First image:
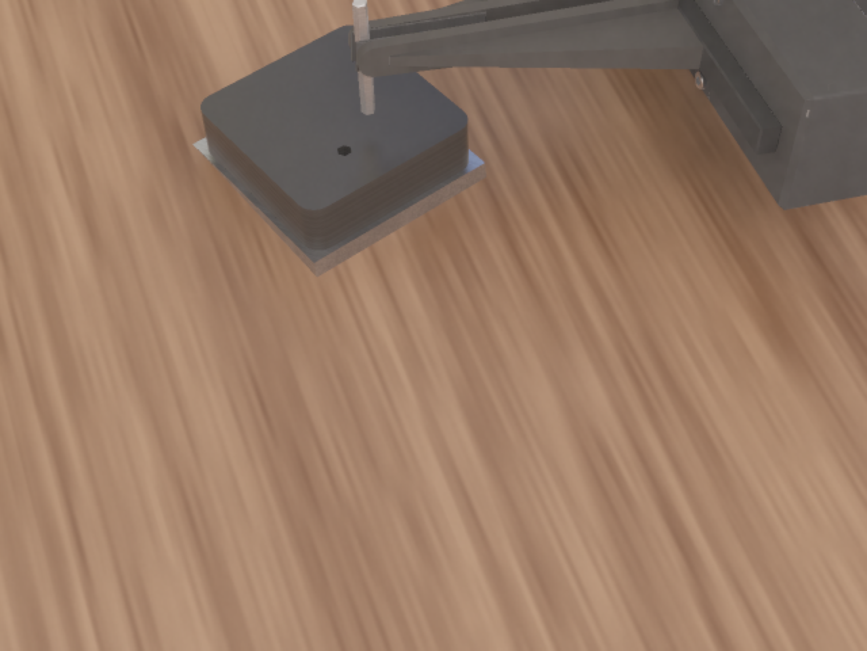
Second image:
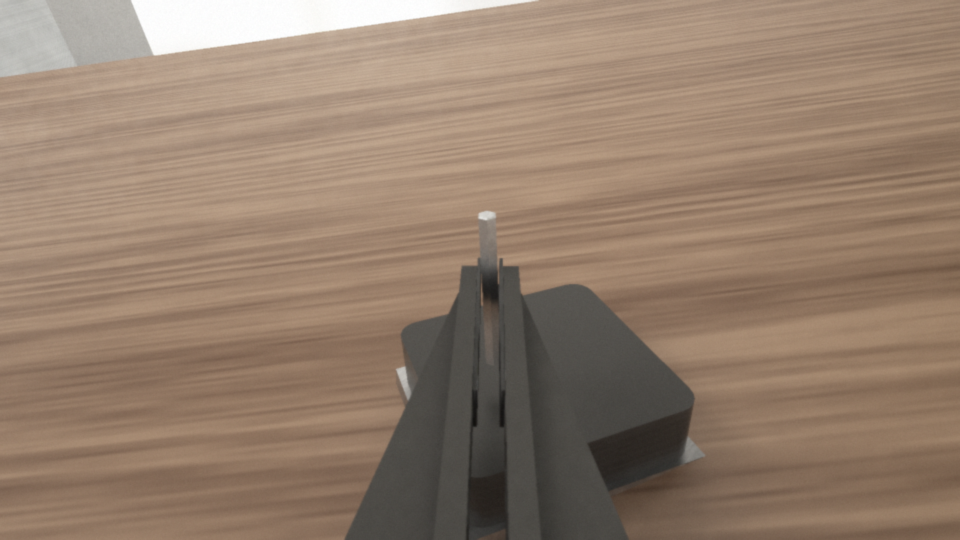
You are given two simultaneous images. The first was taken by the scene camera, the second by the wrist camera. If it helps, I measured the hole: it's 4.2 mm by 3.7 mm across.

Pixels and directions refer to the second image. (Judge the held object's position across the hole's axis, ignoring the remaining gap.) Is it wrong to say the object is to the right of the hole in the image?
No
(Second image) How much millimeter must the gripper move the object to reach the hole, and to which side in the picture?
5 mm to the left
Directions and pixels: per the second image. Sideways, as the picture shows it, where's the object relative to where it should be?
Too far right
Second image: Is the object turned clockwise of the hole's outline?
Yes.
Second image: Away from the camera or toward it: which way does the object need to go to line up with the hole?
away
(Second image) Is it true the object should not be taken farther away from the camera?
No
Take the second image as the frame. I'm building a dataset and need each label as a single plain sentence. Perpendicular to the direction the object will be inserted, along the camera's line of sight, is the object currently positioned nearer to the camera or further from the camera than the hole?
It is positioned nearer to the camera.
